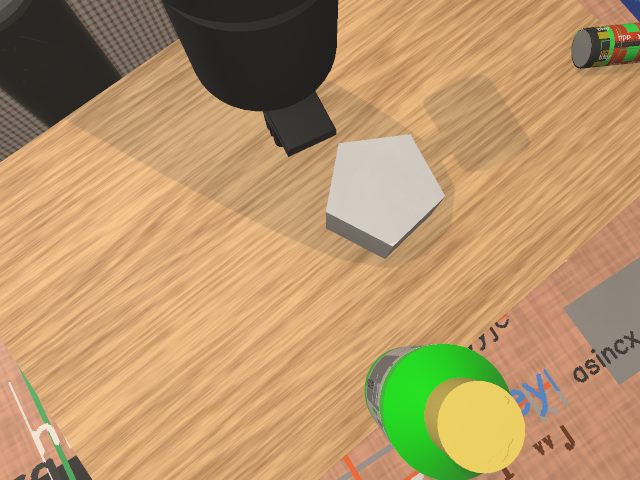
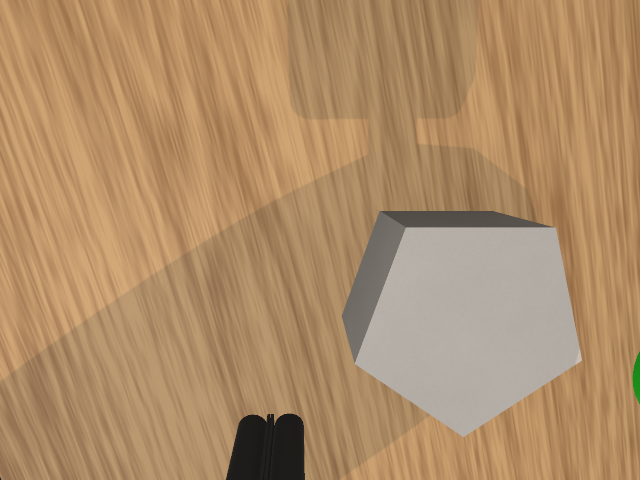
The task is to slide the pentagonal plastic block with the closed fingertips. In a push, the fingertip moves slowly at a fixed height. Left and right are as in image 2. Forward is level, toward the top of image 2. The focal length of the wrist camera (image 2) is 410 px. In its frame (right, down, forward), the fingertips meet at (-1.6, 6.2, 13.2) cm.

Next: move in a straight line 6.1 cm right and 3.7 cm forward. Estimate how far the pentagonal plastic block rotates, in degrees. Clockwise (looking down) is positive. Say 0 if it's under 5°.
0

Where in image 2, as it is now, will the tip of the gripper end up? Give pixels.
(464, 321)

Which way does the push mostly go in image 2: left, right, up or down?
right

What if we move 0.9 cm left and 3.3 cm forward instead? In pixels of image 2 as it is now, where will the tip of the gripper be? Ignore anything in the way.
(238, 336)
